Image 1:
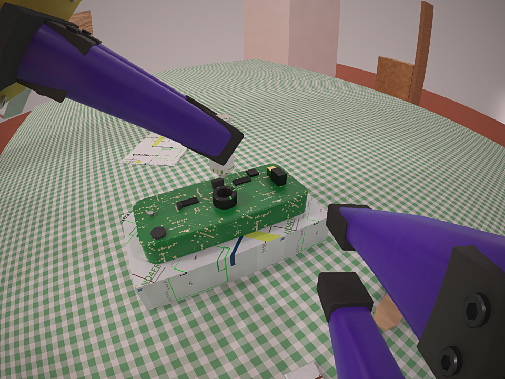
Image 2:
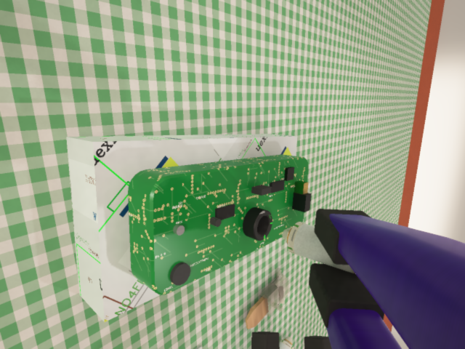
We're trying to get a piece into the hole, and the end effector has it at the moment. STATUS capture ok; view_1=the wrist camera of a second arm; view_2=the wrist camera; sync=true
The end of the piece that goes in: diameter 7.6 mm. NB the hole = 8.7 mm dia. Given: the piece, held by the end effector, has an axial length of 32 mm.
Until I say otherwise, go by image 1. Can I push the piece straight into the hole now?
Yes. It's lined up and straight, so push it straight in.

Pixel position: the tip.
(222, 176)

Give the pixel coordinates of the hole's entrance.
(224, 192)

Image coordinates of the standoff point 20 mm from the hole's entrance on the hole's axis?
(221, 160)

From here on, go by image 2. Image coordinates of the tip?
(284, 233)

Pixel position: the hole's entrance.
(263, 225)

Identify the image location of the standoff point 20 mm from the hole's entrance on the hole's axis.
(305, 239)

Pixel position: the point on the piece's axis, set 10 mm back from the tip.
(306, 240)

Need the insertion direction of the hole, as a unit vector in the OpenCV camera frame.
[-0.74, -0.17, 0.65]

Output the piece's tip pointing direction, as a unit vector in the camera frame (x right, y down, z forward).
[-0.75, -0.17, 0.64]

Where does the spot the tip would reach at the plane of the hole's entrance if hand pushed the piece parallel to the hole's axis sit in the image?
(263, 226)

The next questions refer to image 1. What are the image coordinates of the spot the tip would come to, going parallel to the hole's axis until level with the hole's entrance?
(224, 192)
